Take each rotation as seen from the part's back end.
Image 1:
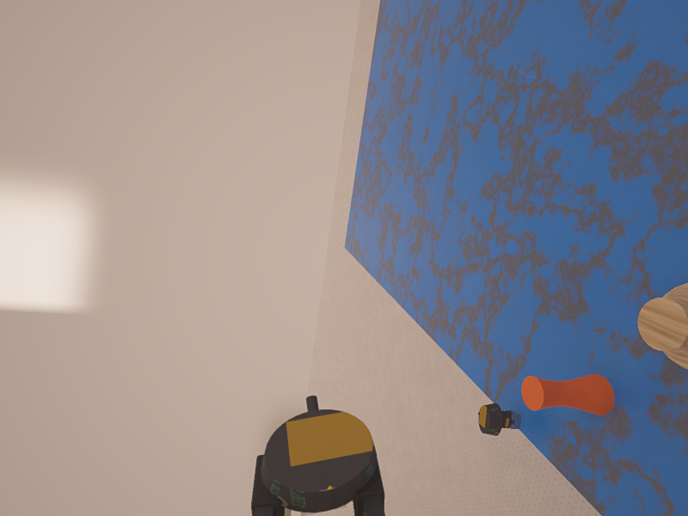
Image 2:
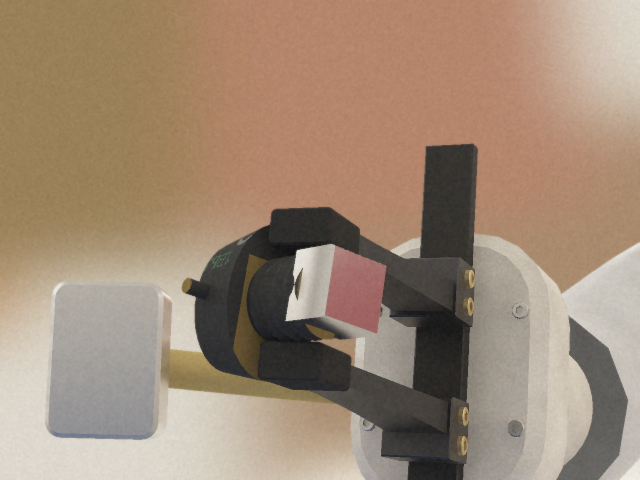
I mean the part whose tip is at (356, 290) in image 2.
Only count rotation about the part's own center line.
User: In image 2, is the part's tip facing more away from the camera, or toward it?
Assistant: toward
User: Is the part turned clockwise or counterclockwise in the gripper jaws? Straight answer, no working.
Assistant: counterclockwise
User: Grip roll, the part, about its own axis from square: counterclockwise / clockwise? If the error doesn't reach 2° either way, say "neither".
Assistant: counterclockwise
